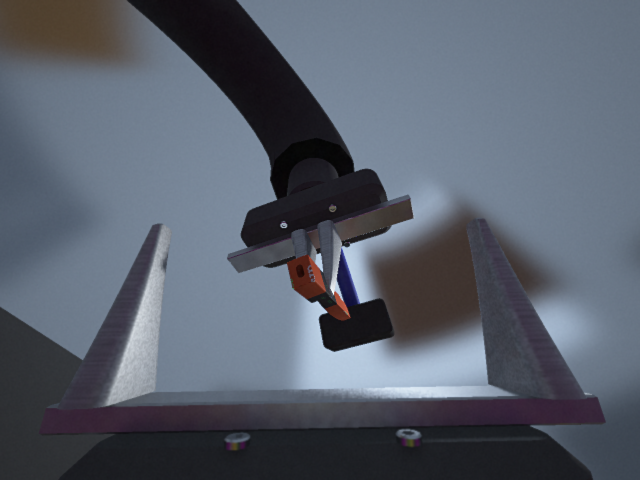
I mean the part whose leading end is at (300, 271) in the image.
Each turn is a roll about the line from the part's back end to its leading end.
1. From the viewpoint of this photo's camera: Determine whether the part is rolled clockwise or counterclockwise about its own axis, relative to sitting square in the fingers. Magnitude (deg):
counterclockwise, 6 degrees

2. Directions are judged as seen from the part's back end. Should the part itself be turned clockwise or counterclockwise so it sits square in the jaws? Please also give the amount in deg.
counterclockwise, 6 degrees

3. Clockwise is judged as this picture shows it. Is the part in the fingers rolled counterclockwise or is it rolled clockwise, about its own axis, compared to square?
counterclockwise
